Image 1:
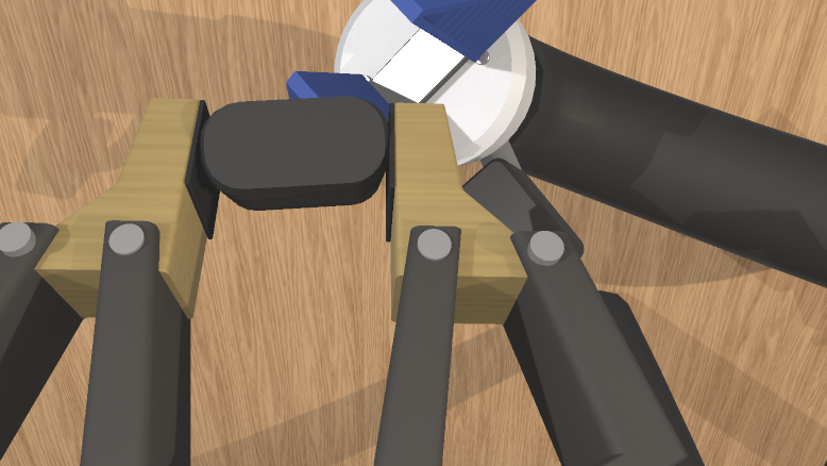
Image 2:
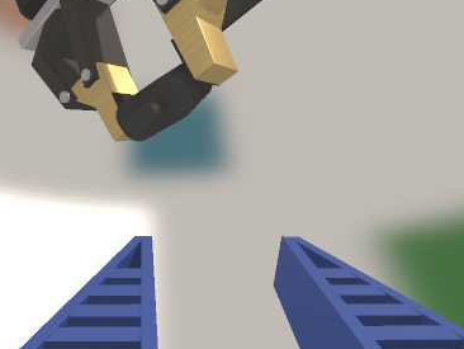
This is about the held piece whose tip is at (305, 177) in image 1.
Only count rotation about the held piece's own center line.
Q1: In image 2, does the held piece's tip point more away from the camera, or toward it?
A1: Toward
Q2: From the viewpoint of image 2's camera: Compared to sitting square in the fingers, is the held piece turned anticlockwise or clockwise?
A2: Clockwise
